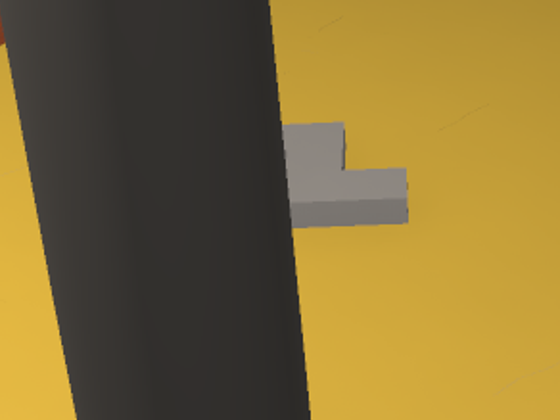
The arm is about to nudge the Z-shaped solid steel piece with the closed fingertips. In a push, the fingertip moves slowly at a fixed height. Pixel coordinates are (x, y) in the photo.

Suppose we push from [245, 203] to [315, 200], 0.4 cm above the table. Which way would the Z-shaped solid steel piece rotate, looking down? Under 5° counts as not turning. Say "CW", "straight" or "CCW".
CCW
